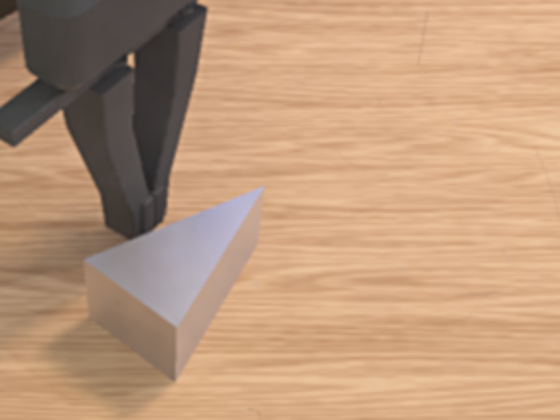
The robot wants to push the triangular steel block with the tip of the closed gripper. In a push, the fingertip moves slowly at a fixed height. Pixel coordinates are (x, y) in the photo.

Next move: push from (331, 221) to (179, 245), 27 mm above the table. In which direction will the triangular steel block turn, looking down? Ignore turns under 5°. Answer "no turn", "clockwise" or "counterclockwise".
counterclockwise
